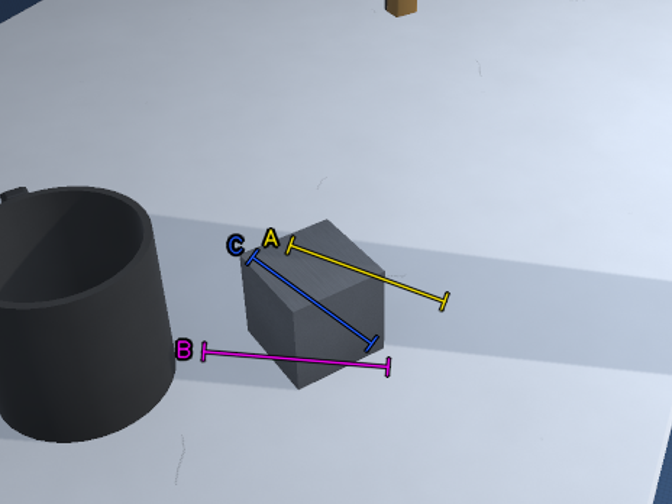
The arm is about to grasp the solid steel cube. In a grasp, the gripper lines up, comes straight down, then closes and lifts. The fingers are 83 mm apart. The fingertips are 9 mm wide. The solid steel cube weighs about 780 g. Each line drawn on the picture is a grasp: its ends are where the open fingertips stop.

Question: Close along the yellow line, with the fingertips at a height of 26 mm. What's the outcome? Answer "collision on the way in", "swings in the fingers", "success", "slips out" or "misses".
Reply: slips out
